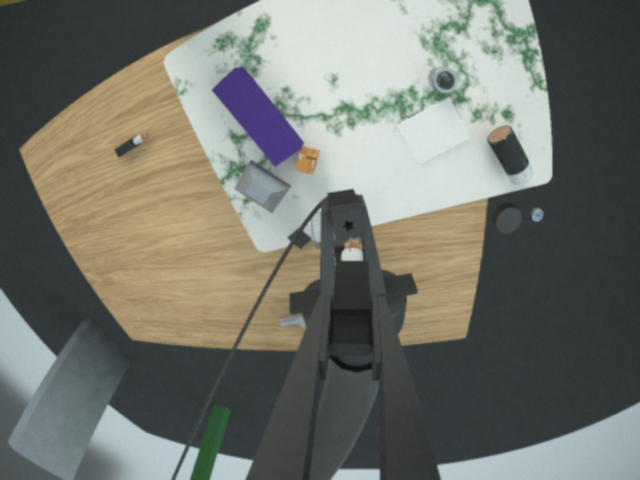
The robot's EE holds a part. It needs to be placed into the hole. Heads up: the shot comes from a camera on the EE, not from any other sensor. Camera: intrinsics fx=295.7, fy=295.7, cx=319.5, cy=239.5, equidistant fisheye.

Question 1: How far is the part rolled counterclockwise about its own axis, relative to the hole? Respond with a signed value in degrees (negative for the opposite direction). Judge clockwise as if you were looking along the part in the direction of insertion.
-6
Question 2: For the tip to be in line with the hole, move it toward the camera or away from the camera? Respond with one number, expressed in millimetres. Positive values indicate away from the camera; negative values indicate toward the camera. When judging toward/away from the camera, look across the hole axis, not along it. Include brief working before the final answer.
Tip at [352, 243], hole at [348, 226]
Gap along the axis ≈ 21.2 mm
Pushed straight in, it lands at [346, 223]
Its miss has a component of 3.1 px toward the camera
Scale that way ≈ 1.54 px/mm
Offset = 3.1 / 1.54 = 2.0 mm
=> 2.0
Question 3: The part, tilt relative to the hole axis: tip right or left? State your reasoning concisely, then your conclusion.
Tip at [352, 243]
50 mm back along its center line: [351, 315]
If it were straight, that would be at [371, 313]
The difference has a component of 19.4 px left
At about 2.72 px/mm, that's 19.4 / 2.72 = 7.1 mm
Its back end leans asin(7.1 / 50) = 8° that way, so its tip points right
=> Right
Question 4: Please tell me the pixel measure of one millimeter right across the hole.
1.8
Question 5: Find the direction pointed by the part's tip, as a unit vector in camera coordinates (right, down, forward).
[0.09, -0.52, 0.85]
